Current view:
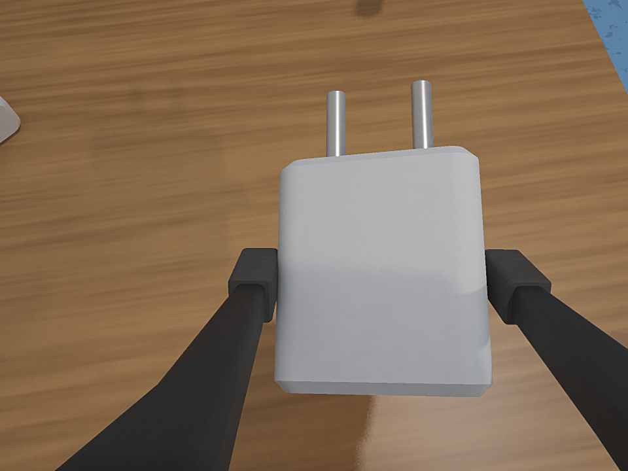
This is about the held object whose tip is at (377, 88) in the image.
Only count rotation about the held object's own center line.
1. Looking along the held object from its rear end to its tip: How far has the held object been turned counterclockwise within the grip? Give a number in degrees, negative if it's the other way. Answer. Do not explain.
14
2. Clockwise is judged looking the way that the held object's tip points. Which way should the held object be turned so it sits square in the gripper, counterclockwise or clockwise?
Clockwise
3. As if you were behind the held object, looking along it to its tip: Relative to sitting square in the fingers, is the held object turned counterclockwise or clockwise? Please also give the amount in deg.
Counterclockwise, 14 degrees
